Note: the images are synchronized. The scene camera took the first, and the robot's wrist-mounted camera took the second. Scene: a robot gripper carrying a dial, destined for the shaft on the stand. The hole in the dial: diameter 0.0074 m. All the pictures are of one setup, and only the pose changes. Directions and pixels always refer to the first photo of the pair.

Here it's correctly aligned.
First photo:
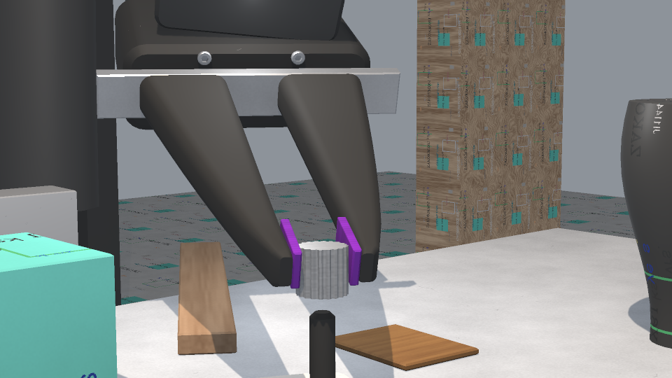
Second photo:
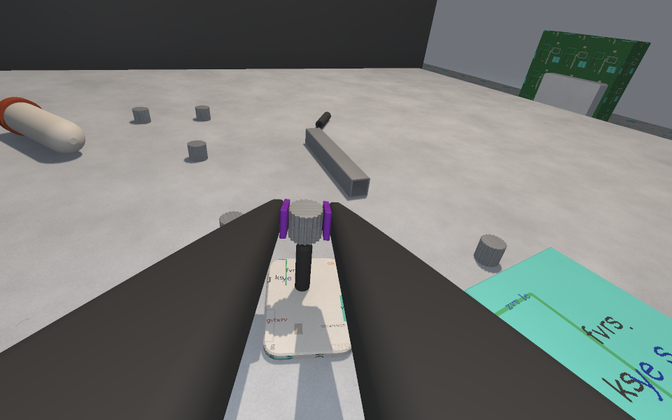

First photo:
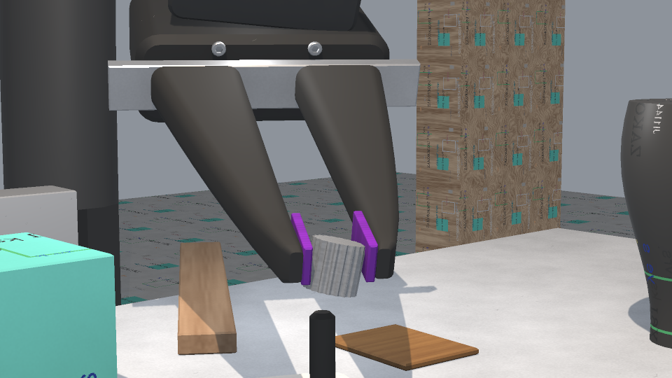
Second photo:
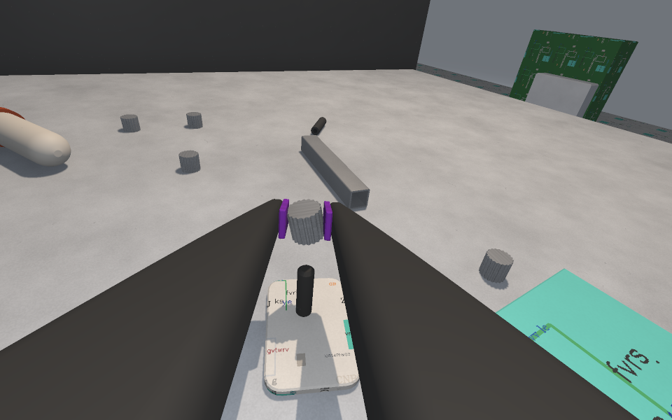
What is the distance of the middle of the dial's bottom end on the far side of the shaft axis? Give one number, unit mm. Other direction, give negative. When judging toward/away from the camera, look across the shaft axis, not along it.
-11.5
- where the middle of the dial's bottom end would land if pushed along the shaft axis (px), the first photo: (329, 322)
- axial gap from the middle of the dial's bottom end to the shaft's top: 8.3 mm

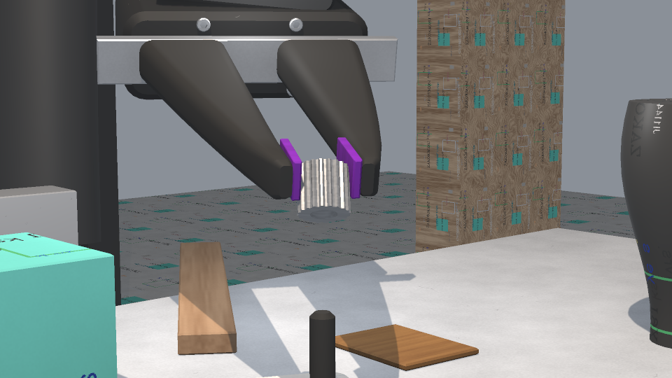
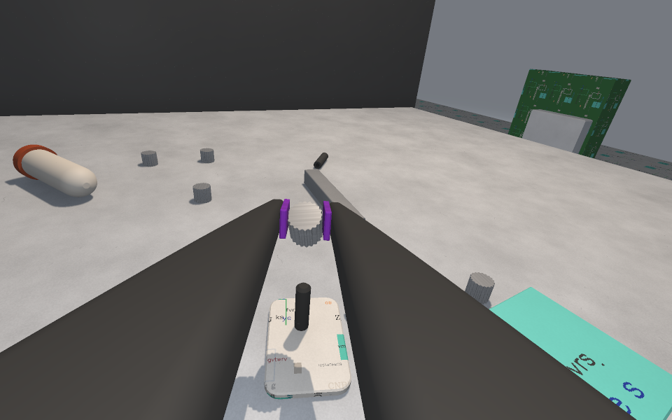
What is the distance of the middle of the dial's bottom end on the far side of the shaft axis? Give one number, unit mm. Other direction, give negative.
-2.7
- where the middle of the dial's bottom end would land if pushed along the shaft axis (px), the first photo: (324, 314)
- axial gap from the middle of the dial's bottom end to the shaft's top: 26.9 mm

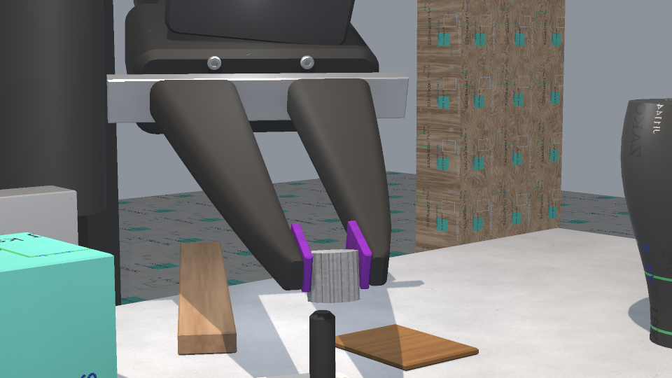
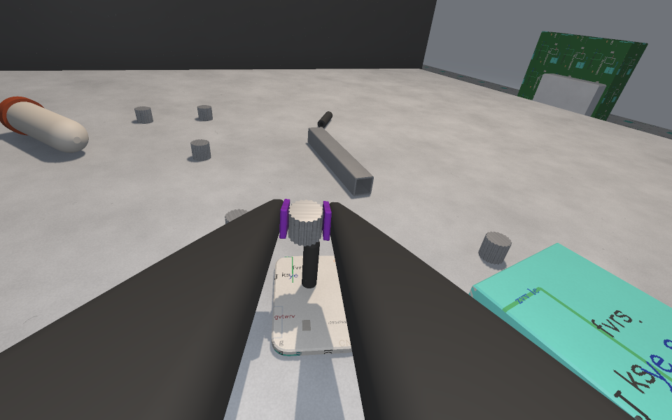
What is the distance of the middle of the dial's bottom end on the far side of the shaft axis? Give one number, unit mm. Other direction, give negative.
0.7
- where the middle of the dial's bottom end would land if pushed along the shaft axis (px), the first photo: (333, 311)
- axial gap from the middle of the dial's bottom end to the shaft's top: 3.0 mm

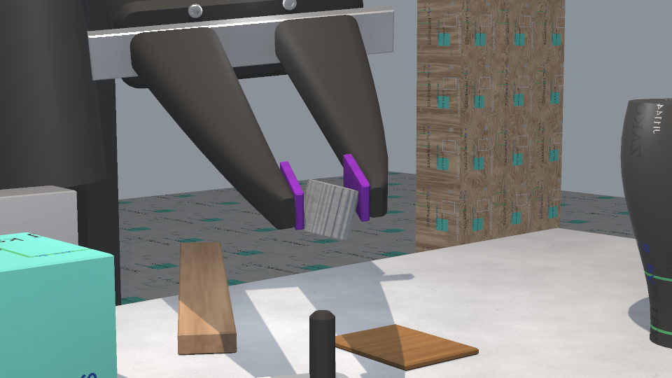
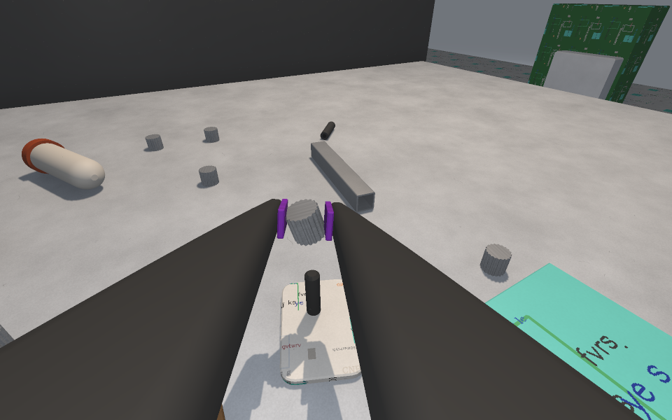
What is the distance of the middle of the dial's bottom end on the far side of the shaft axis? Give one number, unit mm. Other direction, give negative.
-1.4
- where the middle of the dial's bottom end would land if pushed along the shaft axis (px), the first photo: (322, 312)
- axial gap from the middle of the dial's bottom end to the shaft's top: 21.6 mm

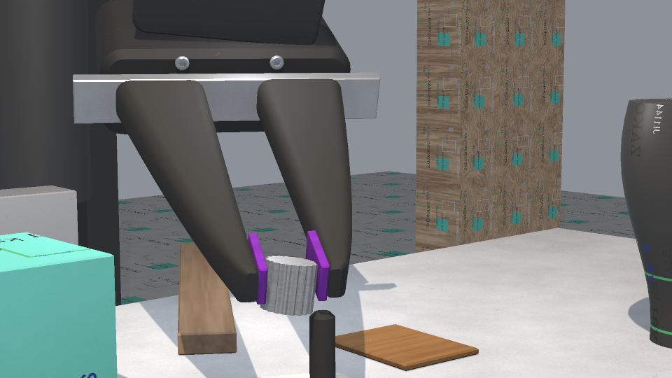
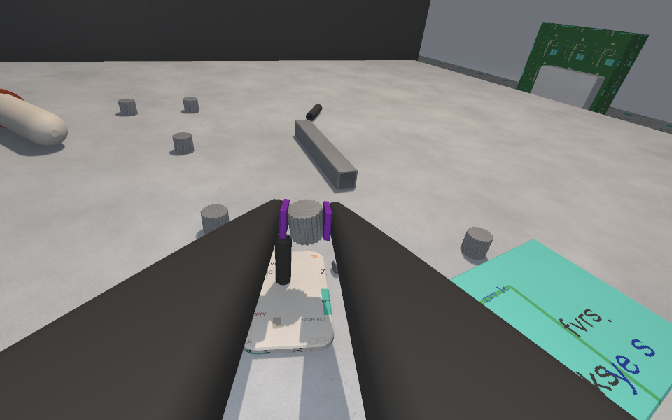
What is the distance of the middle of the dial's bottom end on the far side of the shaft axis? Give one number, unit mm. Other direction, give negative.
-2.3
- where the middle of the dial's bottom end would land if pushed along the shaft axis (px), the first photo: (286, 314)
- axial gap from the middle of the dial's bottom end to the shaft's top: 1.2 mm
